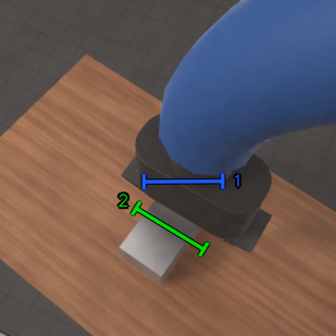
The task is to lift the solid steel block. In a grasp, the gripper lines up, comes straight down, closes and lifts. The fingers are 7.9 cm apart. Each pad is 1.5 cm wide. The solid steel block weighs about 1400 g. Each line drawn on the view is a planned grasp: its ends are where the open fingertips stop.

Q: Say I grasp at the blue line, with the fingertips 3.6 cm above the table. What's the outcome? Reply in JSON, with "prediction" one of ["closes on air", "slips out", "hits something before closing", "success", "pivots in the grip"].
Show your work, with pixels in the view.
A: Open fingertips: [144, 181] and [222, 181]
Way in: clear.
The fingers overlap it by 0.4 cm from their tips.
They meet a corner or a slope.
That's too steep for friction to hold.
Answer: {"prediction": "slips out"}
